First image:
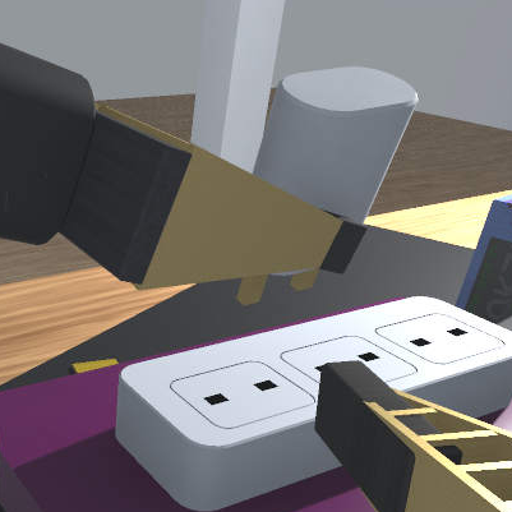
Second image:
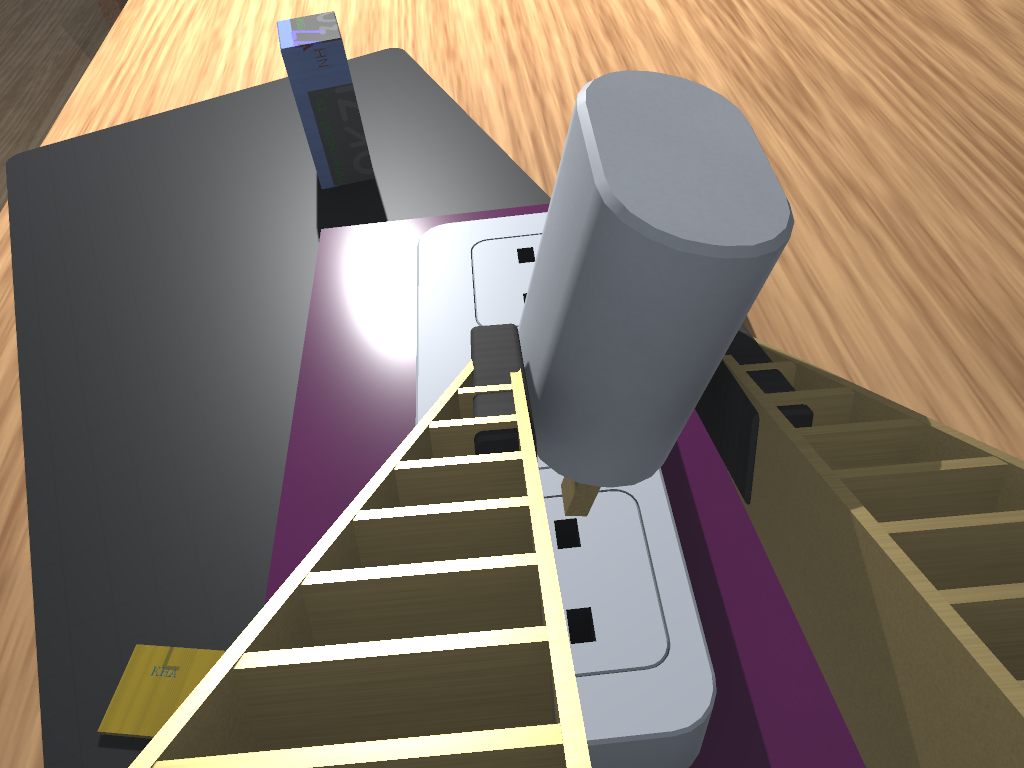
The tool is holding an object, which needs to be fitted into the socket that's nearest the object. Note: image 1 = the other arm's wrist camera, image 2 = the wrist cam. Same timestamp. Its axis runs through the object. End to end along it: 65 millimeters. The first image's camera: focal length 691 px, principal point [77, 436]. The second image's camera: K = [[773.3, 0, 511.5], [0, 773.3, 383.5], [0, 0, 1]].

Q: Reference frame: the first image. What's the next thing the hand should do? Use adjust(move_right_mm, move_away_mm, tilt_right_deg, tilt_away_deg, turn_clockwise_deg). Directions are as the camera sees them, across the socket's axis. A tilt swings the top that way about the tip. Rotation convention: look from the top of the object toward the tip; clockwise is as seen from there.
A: adjust(-4.7, -4.5, -7, 12, 0)
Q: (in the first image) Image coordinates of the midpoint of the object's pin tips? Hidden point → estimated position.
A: [274, 293]
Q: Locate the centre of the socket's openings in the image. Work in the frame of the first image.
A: [241, 392]
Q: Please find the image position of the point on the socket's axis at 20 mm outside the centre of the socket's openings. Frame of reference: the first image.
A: [250, 341]
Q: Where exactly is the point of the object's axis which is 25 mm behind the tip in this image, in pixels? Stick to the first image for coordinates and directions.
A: [298, 226]
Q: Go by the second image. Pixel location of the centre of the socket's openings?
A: [573, 577]
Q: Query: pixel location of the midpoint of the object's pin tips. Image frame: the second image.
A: [565, 451]
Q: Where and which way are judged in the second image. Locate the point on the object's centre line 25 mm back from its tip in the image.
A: [599, 362]
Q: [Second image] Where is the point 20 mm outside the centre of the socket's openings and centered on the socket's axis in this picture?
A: [571, 526]
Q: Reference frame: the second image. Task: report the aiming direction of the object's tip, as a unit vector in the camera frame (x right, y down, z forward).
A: [-0.17, 0.64, 0.75]
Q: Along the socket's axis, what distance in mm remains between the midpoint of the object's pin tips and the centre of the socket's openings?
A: 35.9 mm
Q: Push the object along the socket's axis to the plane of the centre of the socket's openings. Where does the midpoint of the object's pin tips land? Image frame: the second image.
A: [570, 551]
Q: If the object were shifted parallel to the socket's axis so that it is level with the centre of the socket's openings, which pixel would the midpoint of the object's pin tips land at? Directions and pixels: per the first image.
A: [255, 388]
